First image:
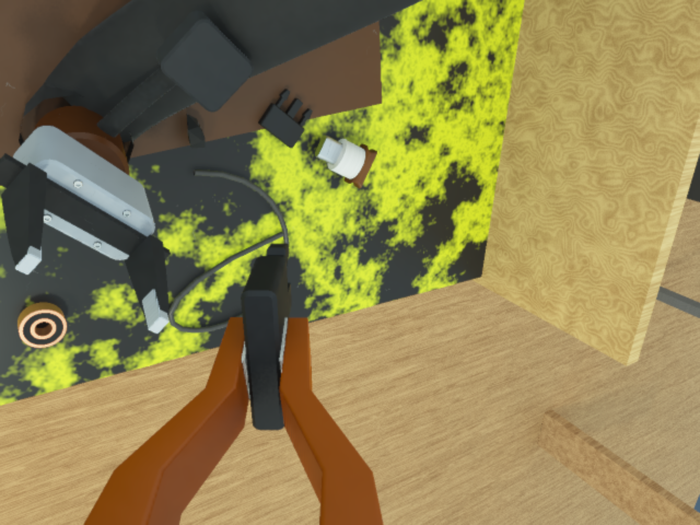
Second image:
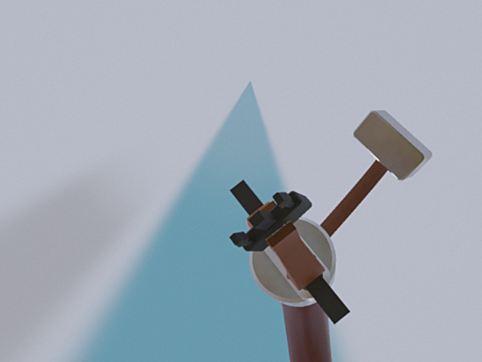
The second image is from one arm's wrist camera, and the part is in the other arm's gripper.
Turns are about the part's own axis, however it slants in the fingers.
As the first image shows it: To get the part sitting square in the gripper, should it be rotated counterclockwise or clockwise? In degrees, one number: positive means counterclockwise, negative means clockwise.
0.0
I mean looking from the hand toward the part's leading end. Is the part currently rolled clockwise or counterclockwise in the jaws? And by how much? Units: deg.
0.0°
